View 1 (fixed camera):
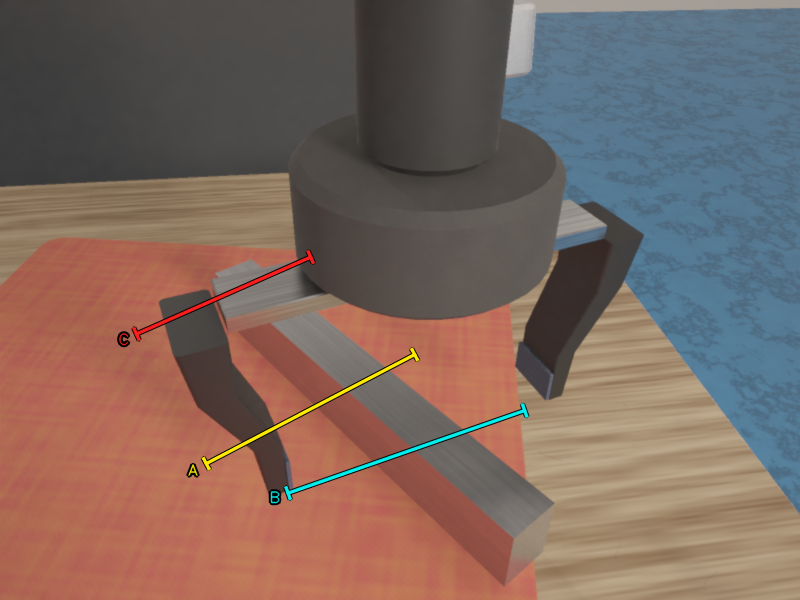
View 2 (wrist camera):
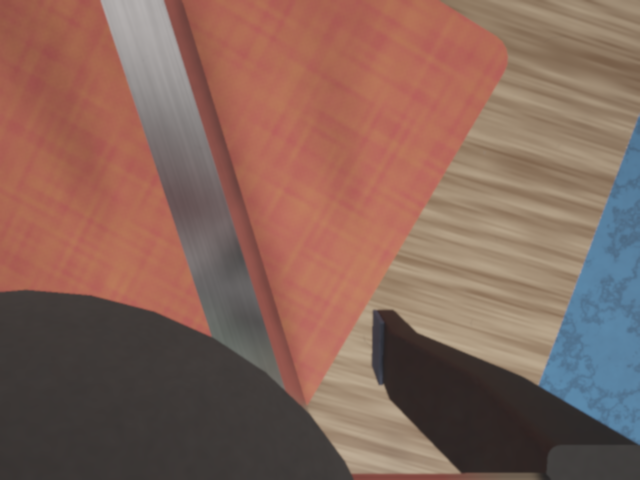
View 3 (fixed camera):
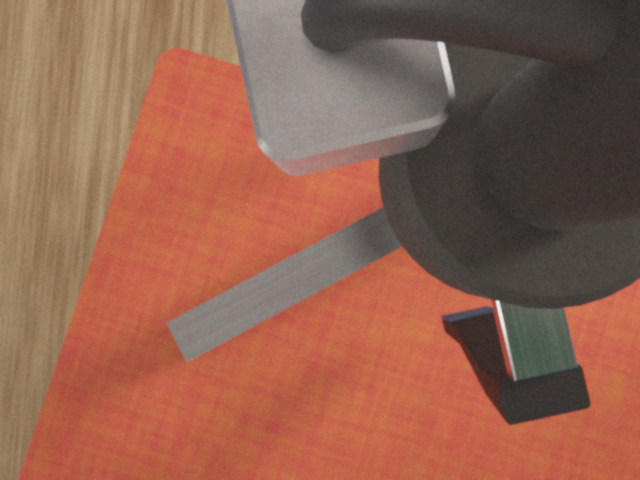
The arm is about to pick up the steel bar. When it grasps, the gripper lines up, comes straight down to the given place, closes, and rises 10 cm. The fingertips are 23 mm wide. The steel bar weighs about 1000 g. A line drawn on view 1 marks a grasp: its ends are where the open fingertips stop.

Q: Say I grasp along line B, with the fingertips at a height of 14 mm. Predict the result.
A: It swings in the fingers, since they grip too far from its center of mass.
